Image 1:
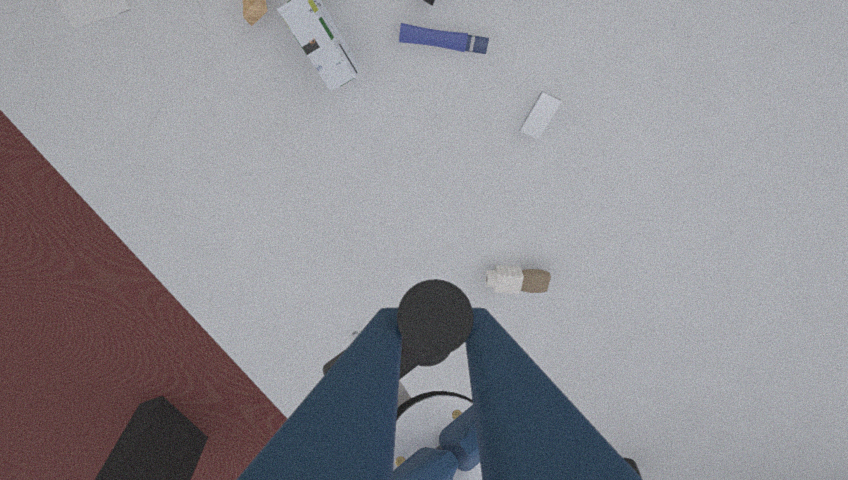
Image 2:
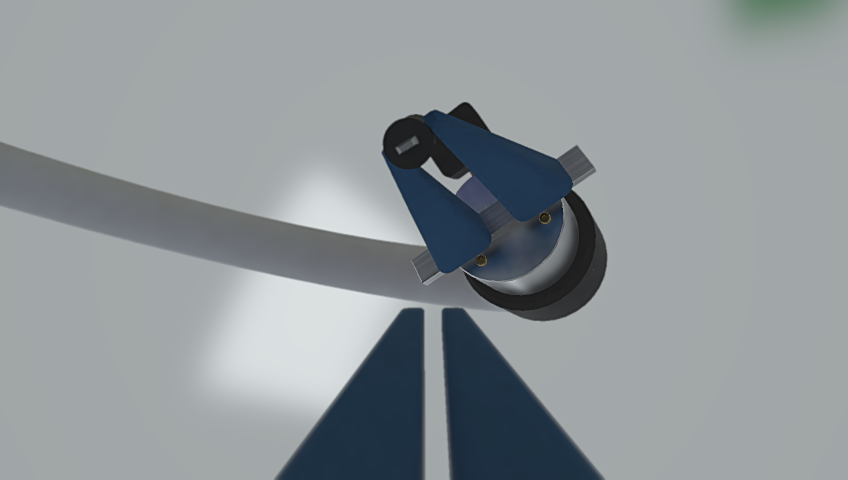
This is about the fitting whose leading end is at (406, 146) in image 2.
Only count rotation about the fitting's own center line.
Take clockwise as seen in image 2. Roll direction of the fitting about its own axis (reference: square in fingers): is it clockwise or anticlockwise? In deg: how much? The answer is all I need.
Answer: clockwise, 7 deg

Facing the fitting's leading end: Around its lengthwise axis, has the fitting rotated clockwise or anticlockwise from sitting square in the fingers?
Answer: clockwise
